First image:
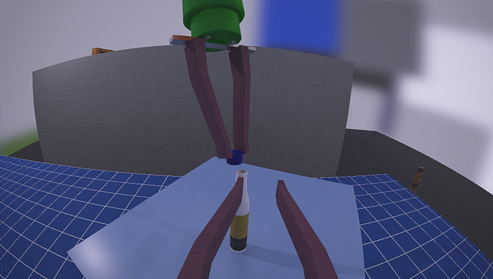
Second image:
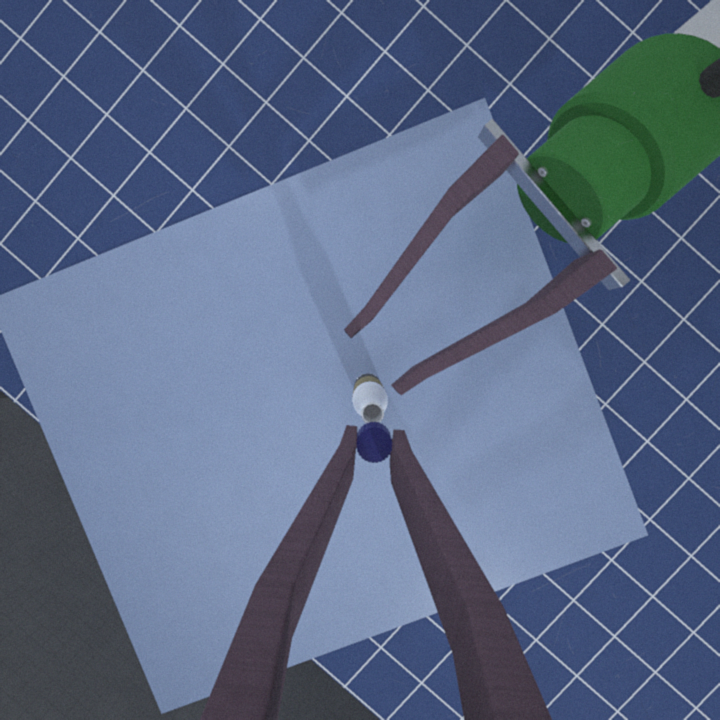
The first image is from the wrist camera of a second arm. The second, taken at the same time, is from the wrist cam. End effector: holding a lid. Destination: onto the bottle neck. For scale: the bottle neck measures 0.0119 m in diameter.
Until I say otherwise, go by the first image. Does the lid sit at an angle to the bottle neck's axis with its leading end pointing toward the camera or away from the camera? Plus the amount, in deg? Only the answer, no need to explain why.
toward, 2 degrees

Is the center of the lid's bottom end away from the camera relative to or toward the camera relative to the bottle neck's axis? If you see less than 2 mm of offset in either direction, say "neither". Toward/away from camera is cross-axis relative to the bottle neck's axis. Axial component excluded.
away

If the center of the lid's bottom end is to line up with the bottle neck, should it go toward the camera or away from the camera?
toward

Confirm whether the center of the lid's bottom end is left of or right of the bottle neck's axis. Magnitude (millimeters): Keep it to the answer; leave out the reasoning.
left, 8.2 mm

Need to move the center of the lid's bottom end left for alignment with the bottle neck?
no
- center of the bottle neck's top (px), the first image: (241, 171)
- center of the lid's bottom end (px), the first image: (234, 162)
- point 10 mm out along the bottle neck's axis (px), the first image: (242, 162)
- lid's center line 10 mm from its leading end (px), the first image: (234, 153)
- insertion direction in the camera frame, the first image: [-0.06, 0.95, 0.32]
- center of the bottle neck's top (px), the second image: (372, 413)
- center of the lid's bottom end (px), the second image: (373, 438)
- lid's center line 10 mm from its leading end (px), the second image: (374, 444)
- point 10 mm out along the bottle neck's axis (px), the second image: (373, 417)
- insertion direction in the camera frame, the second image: [0.02, -0.04, 1.00]
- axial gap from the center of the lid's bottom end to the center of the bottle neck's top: 6.8 mm
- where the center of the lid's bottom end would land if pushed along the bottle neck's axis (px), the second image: (373, 435)
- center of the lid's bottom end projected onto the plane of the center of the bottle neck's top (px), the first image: (234, 167)
